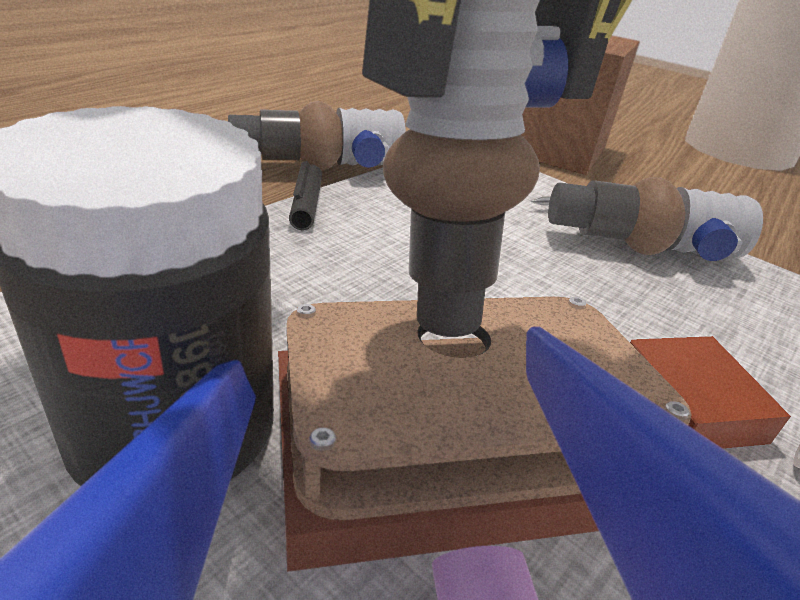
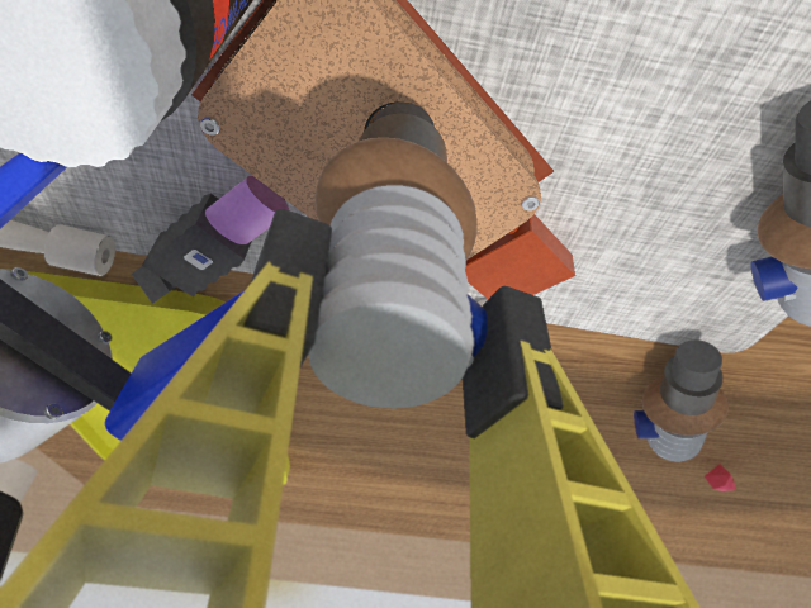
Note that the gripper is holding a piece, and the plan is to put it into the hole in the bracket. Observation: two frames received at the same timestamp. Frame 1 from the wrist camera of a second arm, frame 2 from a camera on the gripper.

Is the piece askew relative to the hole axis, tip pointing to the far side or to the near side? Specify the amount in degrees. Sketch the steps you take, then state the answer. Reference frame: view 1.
If it were straight, the piece would be seen about 59° from end-on
It's seen about 60° from end-on
Its back end leans 60 - 59 = 1° to the far side, so its tip points to the near side
=> 1° to the near side
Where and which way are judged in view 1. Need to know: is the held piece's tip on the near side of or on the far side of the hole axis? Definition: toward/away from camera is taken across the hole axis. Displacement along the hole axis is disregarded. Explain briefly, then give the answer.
View 1: tip at (448, 320), hole at (454, 335)
View 2: tip at (403, 133), hole at (399, 136)
Let g be the gap along the axis, d the offset away from view 1's camera, and s the offset to the right in view 1
s ≈ -2.1 mm
In view 1 it looks 3.8 mm out along the axis: 0.84 g + 0.54 d = 3.8
In view 2 it looks 1.0 mm across the axis (right is positive): 0.9 d + 0.44 s = 1.0
Solving: g = 3.1 mm, d = 2.1 mm
=> far side
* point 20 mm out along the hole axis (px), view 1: (465, 269)
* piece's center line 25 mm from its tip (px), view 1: (455, 234)
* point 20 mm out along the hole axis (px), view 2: (397, 176)
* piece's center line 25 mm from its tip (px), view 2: (400, 179)
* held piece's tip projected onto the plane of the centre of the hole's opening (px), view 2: (403, 127)
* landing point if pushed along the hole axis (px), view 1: (447, 330)
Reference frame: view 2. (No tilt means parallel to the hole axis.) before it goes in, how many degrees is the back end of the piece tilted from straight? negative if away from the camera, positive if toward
+4°
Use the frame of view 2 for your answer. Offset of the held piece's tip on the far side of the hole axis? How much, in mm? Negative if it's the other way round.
-2.8
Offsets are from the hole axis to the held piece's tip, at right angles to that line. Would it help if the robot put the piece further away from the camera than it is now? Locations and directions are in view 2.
Yes
